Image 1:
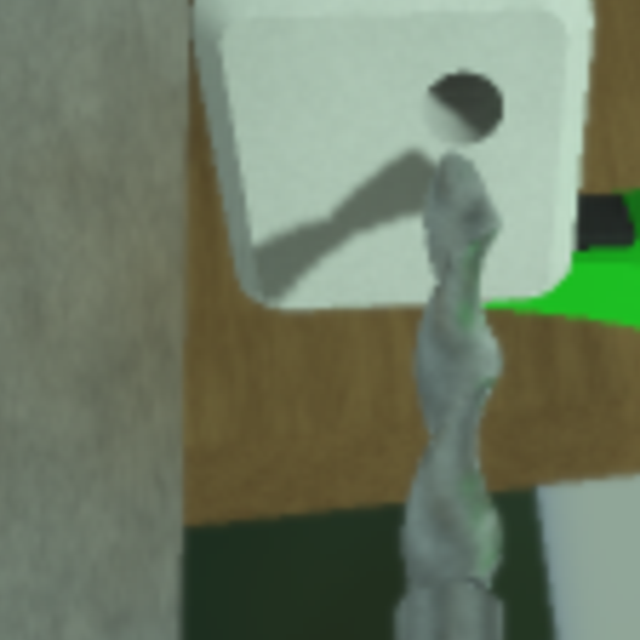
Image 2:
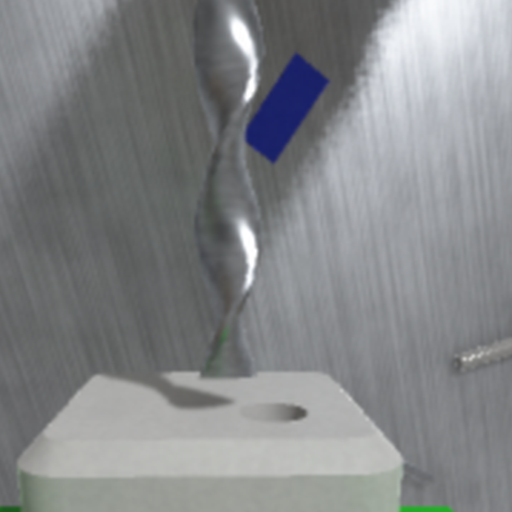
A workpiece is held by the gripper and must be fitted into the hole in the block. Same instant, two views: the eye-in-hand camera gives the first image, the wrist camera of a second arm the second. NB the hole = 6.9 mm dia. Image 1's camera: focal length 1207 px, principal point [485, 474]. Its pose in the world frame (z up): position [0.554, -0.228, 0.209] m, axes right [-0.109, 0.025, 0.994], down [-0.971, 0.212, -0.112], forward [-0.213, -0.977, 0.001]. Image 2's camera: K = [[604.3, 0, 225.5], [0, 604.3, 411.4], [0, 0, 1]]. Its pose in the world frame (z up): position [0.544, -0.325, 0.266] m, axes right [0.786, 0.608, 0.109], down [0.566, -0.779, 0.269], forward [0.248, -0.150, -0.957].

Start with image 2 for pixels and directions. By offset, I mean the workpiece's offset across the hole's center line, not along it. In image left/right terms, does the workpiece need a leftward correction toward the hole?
No
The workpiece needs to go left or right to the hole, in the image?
Right
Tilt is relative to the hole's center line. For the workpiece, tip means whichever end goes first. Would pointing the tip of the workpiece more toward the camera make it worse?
Yes
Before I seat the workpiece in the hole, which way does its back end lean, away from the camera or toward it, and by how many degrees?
Away from the camera, by 6 degrees.
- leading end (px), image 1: [464, 179]
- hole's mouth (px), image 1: [462, 109]
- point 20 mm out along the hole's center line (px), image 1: [484, 269]
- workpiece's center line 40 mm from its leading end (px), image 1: [452, 573]
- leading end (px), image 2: [228, 376]
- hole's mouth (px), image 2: [272, 412]
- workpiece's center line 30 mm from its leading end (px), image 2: [228, 36]
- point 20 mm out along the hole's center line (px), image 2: [277, 195]
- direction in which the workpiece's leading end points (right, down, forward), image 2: [0.00, 0.98, 0.18]
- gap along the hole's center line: 3.5 mm
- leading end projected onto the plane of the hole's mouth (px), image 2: [228, 412]
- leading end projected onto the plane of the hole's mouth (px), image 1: [461, 154]
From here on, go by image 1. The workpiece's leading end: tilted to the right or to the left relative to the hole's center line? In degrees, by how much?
right, 6°
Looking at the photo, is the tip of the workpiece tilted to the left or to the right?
To the right.
